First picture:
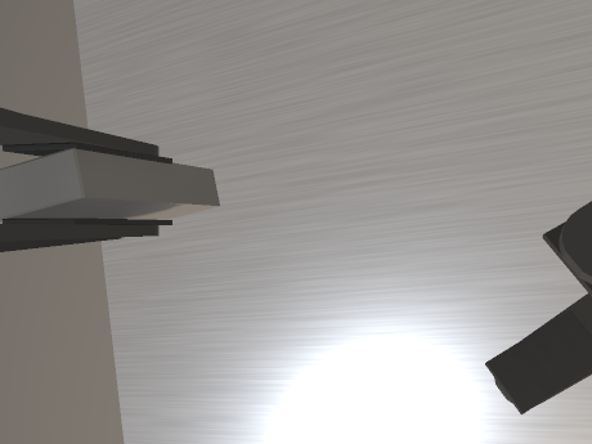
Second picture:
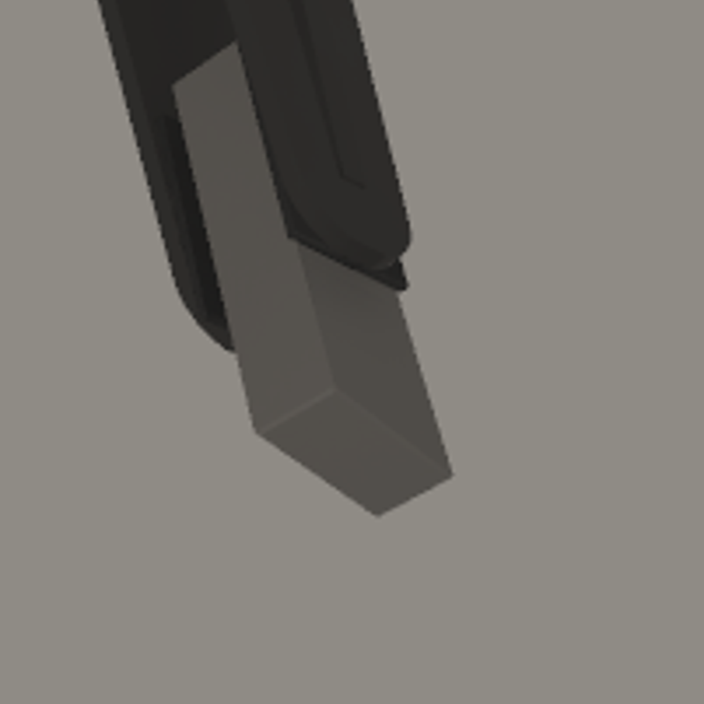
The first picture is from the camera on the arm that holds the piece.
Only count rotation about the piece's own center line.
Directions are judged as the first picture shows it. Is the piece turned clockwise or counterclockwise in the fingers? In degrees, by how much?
counterclockwise, 13°
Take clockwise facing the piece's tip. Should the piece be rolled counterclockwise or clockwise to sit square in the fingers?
counterclockwise
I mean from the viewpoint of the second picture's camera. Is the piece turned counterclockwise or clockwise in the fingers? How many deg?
clockwise, 13°
